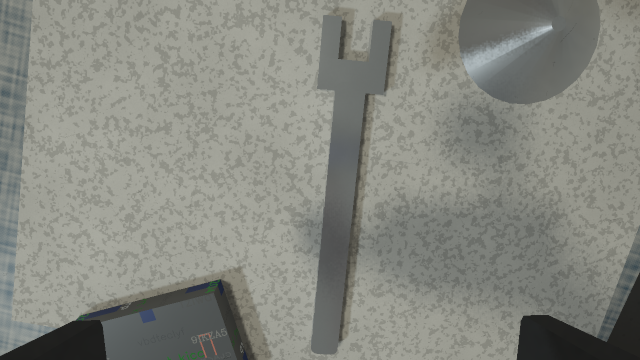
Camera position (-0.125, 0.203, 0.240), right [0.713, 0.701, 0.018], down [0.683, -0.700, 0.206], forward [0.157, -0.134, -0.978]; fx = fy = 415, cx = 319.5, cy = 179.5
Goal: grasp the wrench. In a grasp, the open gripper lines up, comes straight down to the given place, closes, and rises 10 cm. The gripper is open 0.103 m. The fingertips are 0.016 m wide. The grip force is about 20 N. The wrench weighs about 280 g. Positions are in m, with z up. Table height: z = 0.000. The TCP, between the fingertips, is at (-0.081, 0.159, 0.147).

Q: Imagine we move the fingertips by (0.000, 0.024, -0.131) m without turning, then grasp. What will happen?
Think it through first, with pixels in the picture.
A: Open fingertips: (249, 175) and (435, 174)
Their height above the table: 0.016 m
Way in: clear.
Between the pads: nothing. They close 0.006 m short of it.
Answer: The fingers miss it, and close on air.
